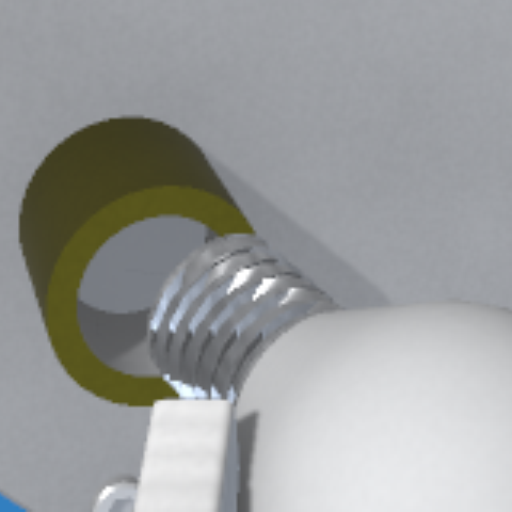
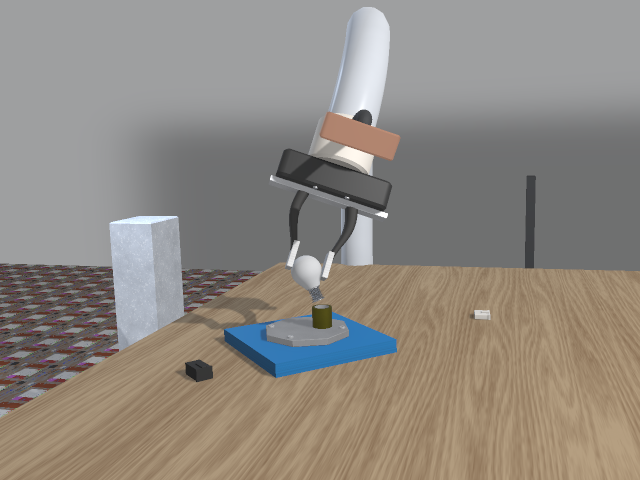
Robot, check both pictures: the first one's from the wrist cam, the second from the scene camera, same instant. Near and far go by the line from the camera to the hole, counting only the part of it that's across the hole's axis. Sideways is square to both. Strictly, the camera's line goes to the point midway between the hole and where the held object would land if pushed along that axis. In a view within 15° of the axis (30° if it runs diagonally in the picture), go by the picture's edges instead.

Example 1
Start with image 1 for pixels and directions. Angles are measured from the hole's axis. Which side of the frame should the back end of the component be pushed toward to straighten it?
Left

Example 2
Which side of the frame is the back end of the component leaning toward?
Right

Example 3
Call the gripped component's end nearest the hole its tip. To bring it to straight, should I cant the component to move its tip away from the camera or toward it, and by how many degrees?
Tip away from the camera, 19°

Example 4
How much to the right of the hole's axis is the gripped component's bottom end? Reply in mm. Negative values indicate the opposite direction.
3.6
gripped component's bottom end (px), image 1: (211, 304)
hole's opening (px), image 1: (159, 296)
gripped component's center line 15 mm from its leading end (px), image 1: (312, 399)
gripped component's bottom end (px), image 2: (318, 300)
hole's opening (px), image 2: (321, 306)
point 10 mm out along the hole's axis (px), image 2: (321, 297)
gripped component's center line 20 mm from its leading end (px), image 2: (310, 282)
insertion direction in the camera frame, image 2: [0.03, 0.99, 0.15]
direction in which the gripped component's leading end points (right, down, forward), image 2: [0.38, 0.92, -0.04]
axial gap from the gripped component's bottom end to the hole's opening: 7.0 mm
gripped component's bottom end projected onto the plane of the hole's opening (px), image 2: (318, 307)
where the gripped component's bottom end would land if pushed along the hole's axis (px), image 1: (194, 273)
